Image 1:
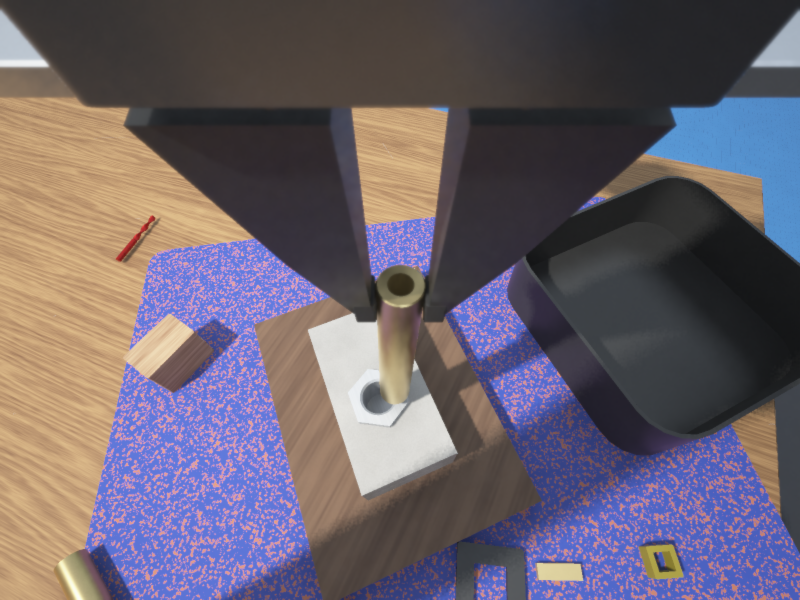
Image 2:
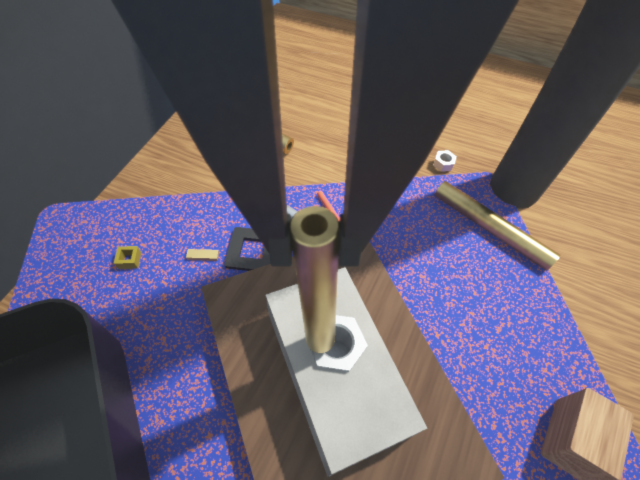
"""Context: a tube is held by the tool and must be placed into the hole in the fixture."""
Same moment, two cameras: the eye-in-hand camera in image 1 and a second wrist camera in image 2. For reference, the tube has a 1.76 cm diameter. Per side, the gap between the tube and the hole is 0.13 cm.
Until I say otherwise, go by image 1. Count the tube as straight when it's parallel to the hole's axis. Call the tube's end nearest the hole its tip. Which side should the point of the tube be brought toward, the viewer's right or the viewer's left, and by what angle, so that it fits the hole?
The viewer's right, 4°

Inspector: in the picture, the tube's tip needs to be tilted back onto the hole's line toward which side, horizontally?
Right
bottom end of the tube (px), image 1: [394, 389]
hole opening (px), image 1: [378, 396]
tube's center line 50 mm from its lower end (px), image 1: [396, 357]
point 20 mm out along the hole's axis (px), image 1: [375, 386]
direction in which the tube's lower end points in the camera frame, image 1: [-0.03, 0.50, 0.86]
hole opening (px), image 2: [336, 340]
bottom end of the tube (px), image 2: [320, 338]
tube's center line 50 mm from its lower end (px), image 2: [318, 304]
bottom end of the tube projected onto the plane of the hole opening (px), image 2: [319, 342]
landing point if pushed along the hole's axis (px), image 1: [395, 393]

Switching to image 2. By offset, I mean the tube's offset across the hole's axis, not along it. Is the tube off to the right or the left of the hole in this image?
The left

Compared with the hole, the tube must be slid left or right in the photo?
Right
